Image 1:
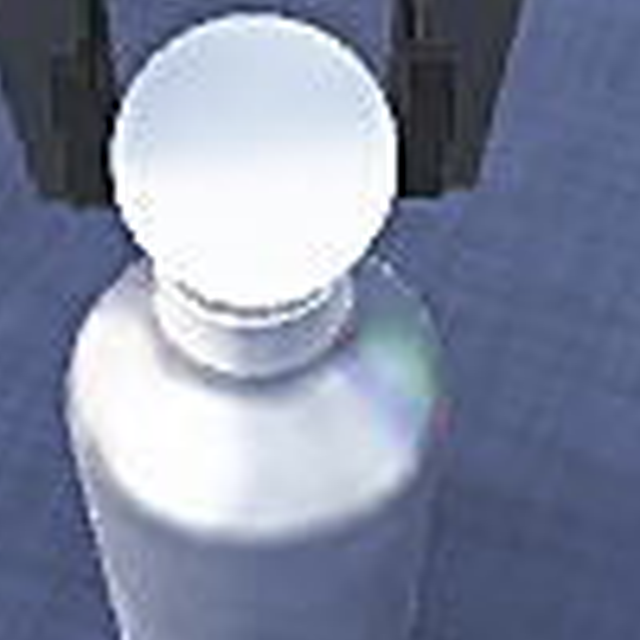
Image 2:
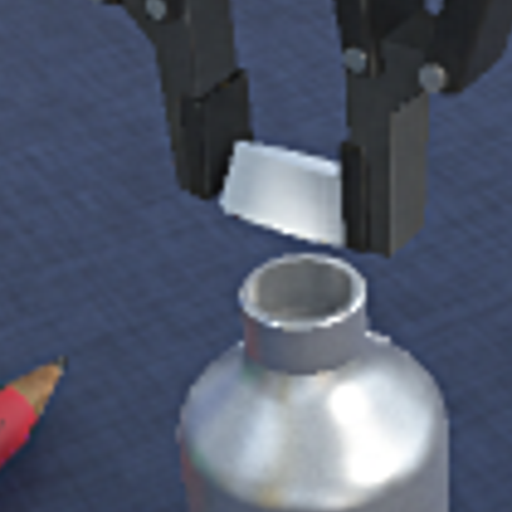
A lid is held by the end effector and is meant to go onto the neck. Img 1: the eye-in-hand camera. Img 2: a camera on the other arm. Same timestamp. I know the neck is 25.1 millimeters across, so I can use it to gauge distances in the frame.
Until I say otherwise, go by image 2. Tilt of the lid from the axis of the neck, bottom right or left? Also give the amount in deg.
left, 19.4 degrees

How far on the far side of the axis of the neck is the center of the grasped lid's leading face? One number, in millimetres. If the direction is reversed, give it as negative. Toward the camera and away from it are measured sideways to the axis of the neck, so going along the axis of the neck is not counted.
1.2

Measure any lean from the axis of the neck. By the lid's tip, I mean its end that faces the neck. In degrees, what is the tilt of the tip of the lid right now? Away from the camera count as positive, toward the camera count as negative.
-26.2°

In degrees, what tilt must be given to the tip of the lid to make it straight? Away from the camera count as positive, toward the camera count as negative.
+26.2°
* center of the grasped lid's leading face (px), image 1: (256, 174)
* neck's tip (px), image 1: (252, 241)
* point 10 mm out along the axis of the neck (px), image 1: (250, 190)
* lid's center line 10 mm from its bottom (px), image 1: (254, 161)
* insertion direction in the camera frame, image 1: [0.02, 0.51, 0.86]
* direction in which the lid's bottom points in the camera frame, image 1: [0.02, -0.02, 1.00]
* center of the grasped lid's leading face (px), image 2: (297, 226)
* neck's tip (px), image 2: (302, 288)
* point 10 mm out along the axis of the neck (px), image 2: (299, 247)
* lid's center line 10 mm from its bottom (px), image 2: (310, 177)
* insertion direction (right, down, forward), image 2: [0.08, 0.85, 0.53]
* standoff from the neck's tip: 14.1 mm
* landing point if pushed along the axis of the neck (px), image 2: (301, 285)
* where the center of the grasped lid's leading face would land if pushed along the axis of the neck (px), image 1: (258, 247)
